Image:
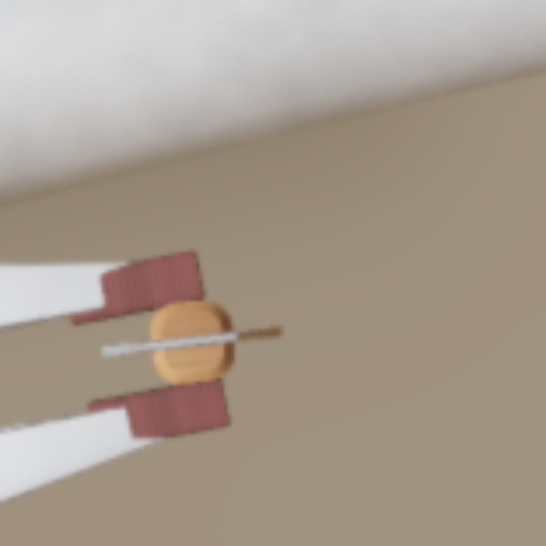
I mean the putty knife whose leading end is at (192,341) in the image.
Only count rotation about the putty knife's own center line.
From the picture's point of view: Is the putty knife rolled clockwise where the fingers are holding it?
Yes

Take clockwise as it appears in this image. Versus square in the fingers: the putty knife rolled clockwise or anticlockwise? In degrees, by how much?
Clockwise, 5°

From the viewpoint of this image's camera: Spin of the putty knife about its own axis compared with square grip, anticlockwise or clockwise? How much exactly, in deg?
Clockwise, 5°
